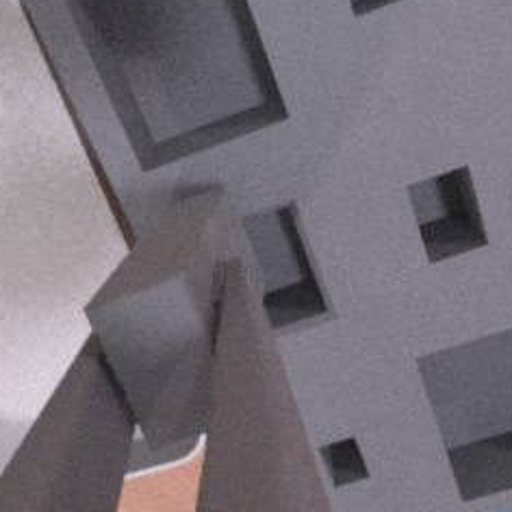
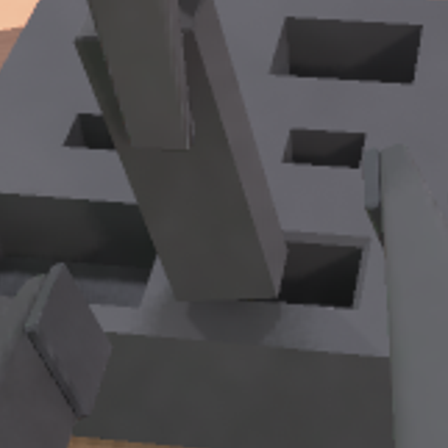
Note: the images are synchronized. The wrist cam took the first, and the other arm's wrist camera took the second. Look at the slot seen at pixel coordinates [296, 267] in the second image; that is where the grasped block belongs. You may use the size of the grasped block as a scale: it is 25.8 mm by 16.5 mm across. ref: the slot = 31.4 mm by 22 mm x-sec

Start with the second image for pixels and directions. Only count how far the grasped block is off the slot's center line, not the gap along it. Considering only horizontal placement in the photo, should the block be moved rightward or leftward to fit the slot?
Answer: It should be moved rightward.
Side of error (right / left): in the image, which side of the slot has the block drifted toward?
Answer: Left
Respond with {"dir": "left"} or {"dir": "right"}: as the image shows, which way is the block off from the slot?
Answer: {"dir": "left"}
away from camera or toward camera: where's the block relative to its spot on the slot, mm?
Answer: toward camera, 5 mm
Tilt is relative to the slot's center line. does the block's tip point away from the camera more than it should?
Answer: no
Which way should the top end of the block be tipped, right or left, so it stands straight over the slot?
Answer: It should be tipped right.
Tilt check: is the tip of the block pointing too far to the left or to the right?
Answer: right
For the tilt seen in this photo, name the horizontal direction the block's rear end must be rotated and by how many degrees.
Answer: Right, 9°
